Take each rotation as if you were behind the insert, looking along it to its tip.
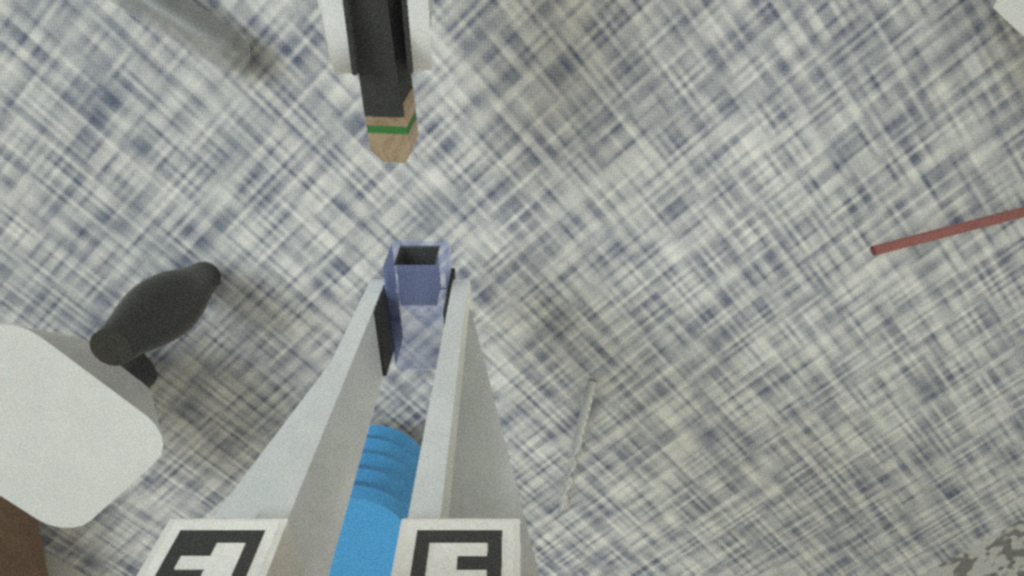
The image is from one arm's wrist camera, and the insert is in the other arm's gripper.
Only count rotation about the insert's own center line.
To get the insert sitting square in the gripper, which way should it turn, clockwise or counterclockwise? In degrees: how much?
Counterclockwise, 15.2°
